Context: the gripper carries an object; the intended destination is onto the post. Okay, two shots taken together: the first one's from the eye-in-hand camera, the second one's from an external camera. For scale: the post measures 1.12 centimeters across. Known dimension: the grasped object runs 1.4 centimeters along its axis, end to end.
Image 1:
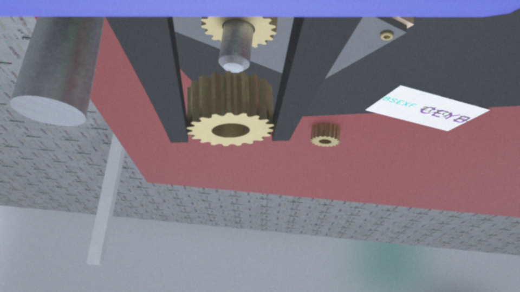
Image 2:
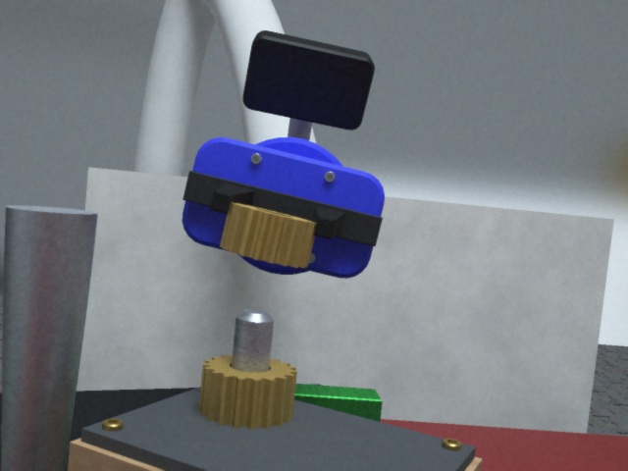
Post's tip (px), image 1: (233, 67)
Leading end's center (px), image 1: (229, 91)
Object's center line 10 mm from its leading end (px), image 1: (230, 119)
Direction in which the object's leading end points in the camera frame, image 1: [-0.04, -0.94, 0.35]
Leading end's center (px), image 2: (263, 256)
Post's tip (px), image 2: (255, 311)
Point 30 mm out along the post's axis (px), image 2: (265, 209)
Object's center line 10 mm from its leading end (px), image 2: (271, 225)
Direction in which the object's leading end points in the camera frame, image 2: [-0.24, 0.97, 0.06]
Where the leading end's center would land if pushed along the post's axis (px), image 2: (259, 304)
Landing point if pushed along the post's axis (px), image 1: (235, 50)
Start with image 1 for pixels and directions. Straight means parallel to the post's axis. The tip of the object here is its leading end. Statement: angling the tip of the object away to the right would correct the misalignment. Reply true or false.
true
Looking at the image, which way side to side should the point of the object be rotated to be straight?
Right
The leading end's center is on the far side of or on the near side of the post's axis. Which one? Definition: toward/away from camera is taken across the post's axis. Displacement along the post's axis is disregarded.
Near side
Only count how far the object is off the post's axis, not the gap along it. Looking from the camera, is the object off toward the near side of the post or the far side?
Near side
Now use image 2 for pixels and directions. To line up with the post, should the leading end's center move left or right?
Left
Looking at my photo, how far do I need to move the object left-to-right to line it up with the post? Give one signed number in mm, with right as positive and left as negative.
-1 mm
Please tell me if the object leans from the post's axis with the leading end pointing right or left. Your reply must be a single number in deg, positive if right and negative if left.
-8
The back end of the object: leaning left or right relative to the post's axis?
Right
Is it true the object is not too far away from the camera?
No
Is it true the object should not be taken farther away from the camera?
Yes
